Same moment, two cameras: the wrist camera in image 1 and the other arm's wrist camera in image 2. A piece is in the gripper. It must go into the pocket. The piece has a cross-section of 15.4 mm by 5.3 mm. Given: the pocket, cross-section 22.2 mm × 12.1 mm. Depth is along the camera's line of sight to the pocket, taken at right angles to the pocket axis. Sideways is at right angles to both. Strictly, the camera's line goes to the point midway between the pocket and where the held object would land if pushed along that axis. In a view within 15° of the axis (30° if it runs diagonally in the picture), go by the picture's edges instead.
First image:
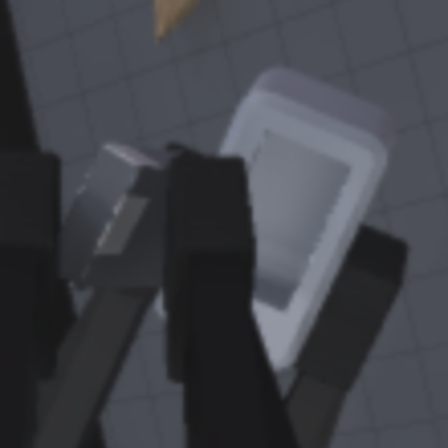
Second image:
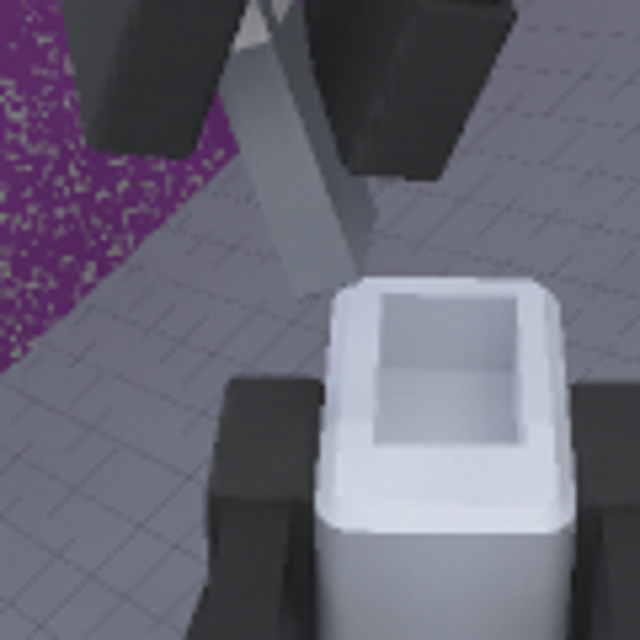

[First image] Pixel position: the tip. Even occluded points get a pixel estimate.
(194,219)
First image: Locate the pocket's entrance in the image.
(275,222)
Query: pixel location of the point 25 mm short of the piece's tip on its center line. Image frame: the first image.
(95,216)
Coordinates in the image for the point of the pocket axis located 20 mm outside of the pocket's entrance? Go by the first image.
(249,275)
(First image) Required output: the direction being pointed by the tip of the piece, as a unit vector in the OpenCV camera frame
[0.50, 0.19, 0.85]
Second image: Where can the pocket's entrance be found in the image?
(449,366)
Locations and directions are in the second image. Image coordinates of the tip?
(340,257)
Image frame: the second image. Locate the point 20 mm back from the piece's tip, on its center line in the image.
(256,31)
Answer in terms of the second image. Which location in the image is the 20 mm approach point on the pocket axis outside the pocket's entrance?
(453,157)
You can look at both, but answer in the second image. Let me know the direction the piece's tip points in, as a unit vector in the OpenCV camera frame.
[0.33, 0.91, 0.24]
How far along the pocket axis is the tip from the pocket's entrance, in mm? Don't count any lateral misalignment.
10.6 mm
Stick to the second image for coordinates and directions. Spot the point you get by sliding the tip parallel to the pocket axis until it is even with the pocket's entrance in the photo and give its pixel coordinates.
(341,364)
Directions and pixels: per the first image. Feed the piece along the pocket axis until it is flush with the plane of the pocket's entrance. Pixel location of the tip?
(211,195)
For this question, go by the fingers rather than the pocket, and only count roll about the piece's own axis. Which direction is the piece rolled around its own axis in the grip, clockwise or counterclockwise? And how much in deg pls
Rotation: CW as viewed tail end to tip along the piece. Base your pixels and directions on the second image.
Clockwise, 28 degrees
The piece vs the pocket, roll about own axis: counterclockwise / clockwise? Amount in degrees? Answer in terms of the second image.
Clockwise, 2 degrees
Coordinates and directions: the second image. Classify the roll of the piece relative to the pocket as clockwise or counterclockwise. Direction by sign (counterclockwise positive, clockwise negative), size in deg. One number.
-2
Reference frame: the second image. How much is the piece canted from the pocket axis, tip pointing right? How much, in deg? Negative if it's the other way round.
19
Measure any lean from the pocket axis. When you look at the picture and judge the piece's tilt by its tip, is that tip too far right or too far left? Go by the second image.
The tip is too far right.
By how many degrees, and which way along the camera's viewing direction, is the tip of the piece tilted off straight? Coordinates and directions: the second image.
12° toward the camera
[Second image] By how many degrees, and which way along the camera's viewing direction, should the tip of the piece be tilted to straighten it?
12° away from the camera
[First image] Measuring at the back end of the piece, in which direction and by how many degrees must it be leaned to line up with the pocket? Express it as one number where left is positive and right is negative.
-21°
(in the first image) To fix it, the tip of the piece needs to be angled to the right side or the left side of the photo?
It needs to be angled to the left side.
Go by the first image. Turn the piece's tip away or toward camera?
toward
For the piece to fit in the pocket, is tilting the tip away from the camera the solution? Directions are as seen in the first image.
No
